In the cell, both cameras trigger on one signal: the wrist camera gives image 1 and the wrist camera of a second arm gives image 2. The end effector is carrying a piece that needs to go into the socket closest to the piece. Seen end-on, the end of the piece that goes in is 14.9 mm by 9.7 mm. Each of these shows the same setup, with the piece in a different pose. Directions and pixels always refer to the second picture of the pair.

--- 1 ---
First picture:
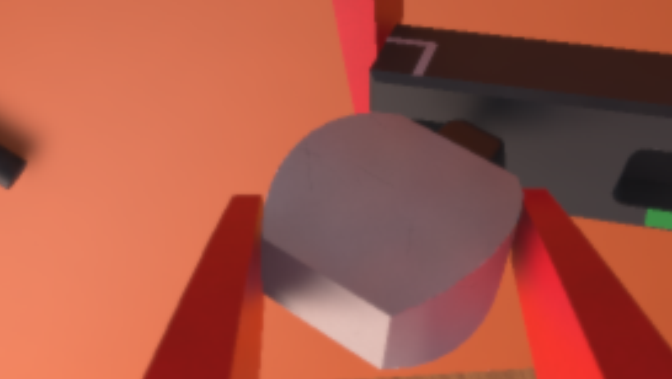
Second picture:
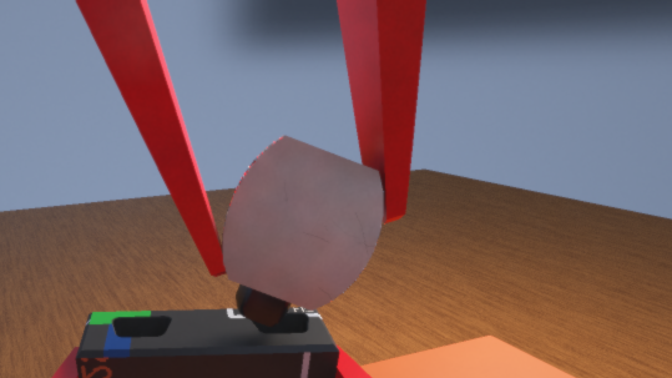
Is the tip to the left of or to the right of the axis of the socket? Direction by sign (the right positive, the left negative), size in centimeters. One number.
-0.7

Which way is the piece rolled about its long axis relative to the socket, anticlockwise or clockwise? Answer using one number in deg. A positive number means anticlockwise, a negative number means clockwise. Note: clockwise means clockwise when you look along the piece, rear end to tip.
-10.2

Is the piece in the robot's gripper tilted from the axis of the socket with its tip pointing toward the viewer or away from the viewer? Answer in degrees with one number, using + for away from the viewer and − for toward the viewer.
-9.5
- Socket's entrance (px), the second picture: [281, 322]

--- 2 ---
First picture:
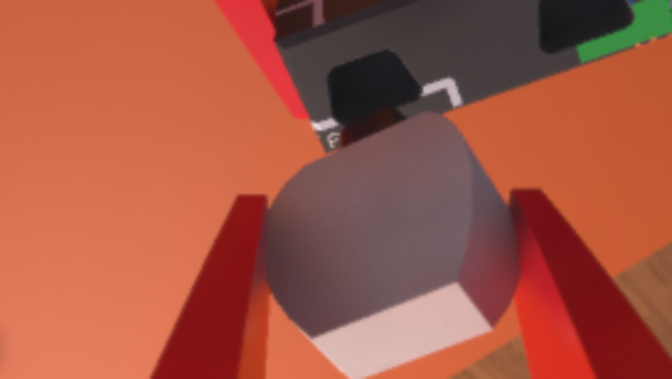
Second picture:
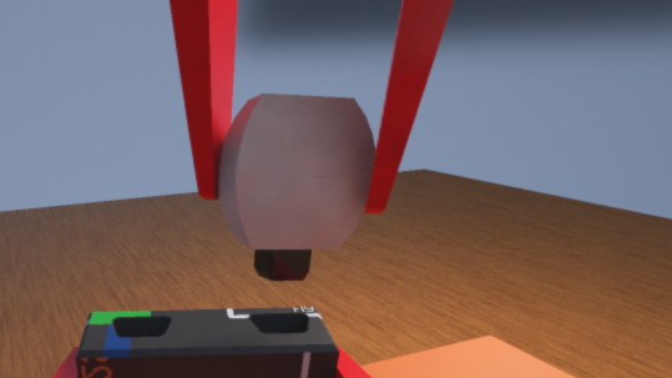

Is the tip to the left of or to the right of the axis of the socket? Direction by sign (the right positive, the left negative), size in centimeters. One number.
0.0

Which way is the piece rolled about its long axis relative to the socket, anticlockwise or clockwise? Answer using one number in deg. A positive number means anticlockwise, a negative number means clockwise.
8.3

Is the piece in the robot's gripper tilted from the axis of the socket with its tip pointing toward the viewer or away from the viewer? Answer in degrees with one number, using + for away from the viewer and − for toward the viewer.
-11.9
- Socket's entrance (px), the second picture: [281, 322]

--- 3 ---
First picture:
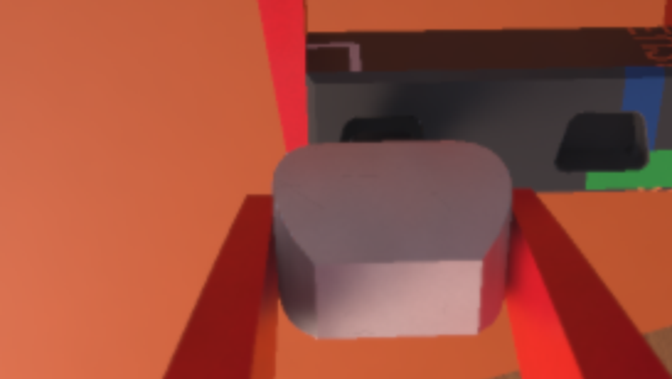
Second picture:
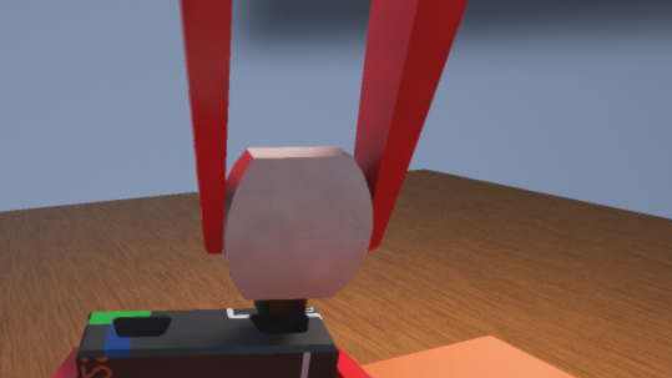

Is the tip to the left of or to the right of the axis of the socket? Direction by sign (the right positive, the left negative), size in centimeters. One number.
0.0

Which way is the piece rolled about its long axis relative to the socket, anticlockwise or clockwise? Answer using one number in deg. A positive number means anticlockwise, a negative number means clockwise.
0.0

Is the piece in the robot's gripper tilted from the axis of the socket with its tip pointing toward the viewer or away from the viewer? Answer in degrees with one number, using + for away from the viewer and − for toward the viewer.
0.0
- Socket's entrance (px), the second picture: [281, 322]

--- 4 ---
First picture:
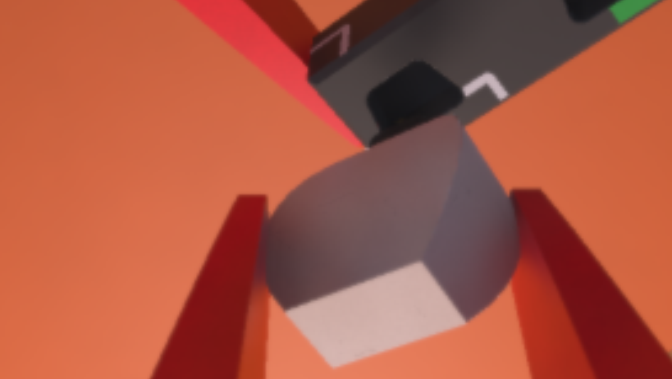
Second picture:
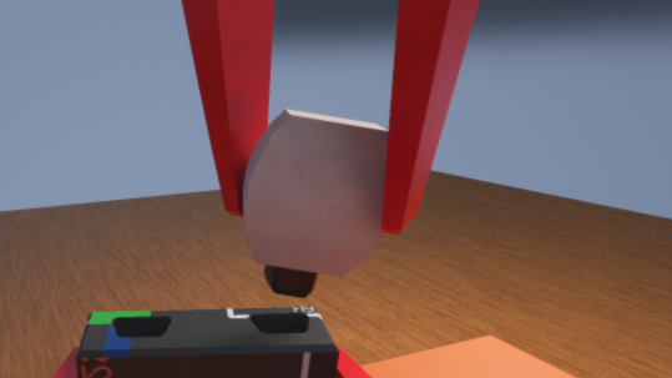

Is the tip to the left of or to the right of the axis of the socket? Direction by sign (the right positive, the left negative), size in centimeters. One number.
0.1

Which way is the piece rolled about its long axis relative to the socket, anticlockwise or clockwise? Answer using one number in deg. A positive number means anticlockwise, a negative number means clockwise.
-5.7
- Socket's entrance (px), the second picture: [281, 322]

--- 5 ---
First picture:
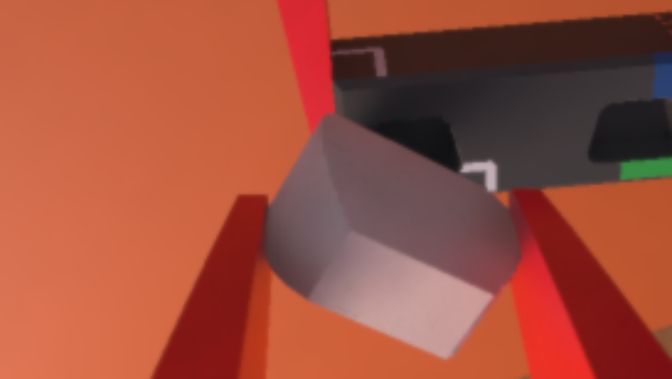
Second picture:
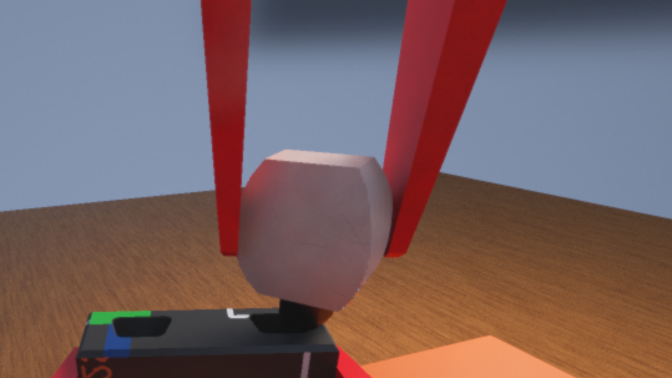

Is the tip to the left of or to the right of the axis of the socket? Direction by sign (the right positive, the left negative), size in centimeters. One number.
0.6

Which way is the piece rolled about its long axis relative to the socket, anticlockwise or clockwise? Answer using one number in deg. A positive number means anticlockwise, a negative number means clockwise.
-34.0

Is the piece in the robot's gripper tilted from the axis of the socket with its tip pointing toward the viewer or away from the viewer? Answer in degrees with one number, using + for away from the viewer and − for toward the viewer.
0.9
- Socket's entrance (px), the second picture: [281, 322]
